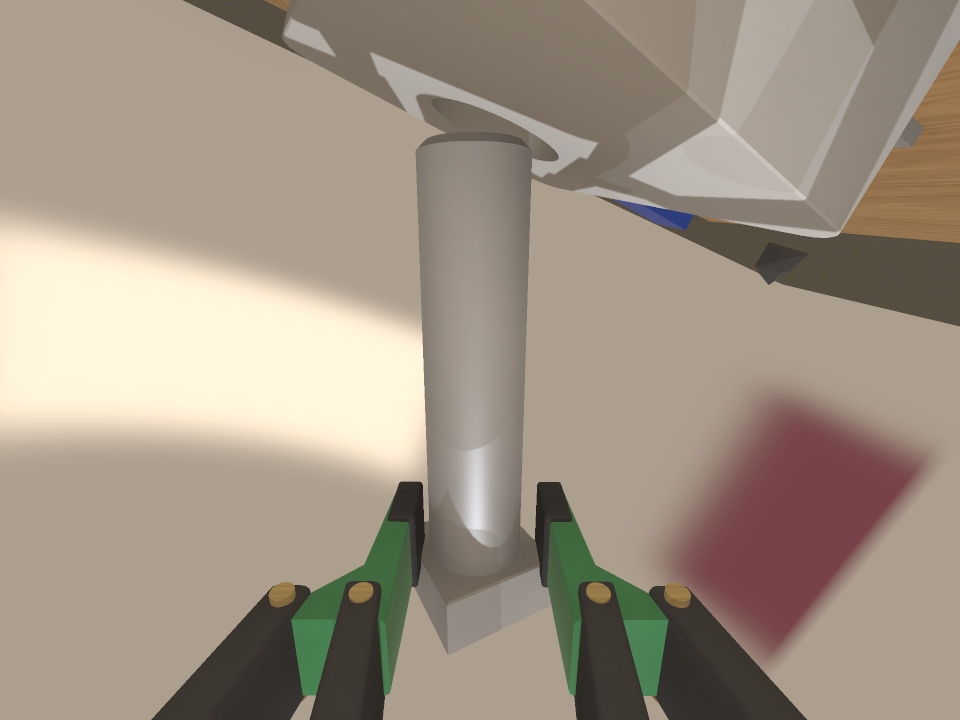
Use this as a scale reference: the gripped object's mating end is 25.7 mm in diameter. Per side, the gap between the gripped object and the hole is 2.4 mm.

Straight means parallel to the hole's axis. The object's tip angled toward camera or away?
away

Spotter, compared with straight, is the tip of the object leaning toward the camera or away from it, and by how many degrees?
Away from the camera, 2°

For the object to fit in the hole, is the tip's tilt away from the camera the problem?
Yes

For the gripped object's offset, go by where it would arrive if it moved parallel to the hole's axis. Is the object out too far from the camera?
No

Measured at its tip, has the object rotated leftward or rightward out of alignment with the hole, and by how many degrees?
Leftward, 22°

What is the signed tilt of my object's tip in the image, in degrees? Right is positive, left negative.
-22°

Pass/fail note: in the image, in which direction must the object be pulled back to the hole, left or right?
Right

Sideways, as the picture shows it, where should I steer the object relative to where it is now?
Further right

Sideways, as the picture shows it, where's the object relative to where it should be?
Too far left
